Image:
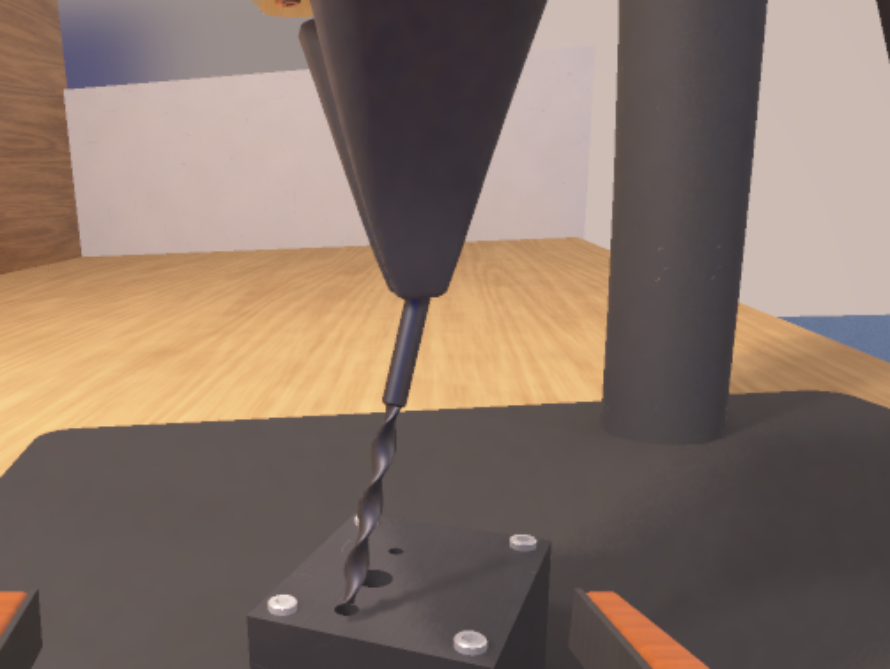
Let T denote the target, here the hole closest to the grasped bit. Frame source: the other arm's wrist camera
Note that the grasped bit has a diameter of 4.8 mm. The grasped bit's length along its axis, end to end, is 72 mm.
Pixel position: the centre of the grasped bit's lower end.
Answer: (348, 601)
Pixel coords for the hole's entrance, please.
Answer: (346, 609)
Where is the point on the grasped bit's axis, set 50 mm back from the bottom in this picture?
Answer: (405, 353)
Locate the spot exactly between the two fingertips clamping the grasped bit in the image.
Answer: (417, 295)
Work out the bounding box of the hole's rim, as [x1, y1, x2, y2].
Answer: [334, 603, 359, 615]
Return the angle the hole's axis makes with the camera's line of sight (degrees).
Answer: 61.6°
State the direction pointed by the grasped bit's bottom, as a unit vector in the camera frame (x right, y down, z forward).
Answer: [-0.21, 0.97, 0.10]
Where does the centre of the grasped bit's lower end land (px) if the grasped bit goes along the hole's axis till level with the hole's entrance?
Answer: (349, 617)
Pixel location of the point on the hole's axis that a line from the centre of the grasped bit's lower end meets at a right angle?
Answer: (346, 593)
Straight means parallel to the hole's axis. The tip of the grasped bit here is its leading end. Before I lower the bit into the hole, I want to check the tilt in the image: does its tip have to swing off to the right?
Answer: Yes
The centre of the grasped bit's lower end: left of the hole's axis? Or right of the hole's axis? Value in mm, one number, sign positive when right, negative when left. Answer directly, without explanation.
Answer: 0
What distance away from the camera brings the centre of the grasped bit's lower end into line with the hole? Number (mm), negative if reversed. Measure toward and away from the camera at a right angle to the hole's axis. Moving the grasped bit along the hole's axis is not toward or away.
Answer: 3
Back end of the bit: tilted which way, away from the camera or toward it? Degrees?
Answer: Away from the camera, 12.6°
